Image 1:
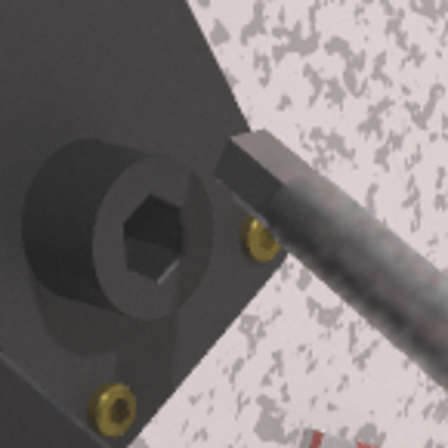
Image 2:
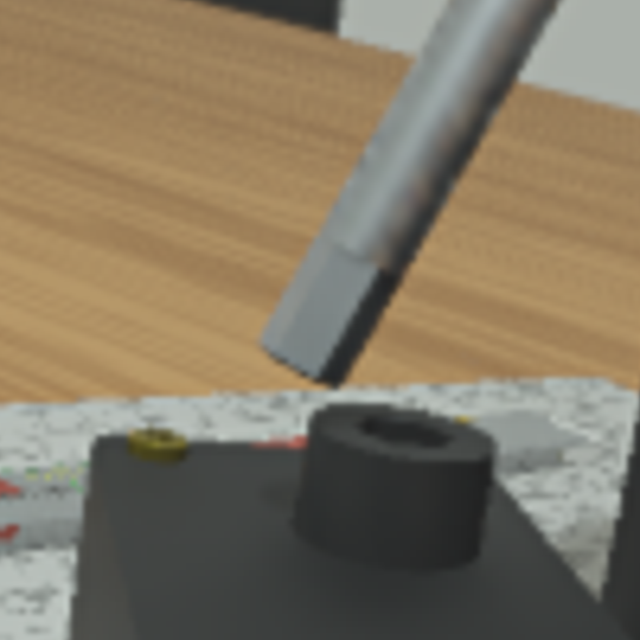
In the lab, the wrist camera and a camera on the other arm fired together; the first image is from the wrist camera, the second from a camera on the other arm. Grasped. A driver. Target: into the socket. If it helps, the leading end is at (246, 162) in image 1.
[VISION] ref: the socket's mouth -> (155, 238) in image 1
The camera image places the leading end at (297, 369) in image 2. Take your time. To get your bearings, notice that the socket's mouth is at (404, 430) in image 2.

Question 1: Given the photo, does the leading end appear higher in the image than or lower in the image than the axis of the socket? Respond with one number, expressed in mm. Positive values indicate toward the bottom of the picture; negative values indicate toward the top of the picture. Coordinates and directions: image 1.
-8.9
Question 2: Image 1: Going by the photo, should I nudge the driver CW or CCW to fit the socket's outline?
Nudge it 20° CCW.
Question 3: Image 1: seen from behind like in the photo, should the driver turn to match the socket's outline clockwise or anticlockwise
anticlockwise
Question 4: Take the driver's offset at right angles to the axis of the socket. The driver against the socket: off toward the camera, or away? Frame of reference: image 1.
away
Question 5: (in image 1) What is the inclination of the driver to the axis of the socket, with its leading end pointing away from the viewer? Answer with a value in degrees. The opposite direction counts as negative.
12
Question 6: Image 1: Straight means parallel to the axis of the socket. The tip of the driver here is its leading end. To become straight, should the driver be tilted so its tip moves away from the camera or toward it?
It should be tilted so its tip moves toward the camera.
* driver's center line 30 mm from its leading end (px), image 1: (429, 317)
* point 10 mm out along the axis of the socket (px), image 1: (237, 260)
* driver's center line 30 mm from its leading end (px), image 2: (491, 23)
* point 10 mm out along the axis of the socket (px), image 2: (424, 309)
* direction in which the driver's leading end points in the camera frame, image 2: [-0.49, 0.87, 0.08]
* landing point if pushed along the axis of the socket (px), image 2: (288, 427)
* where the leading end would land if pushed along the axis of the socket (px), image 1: (208, 153)
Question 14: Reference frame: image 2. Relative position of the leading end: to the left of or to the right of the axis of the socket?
left
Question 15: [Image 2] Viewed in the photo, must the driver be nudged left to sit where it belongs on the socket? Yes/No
No
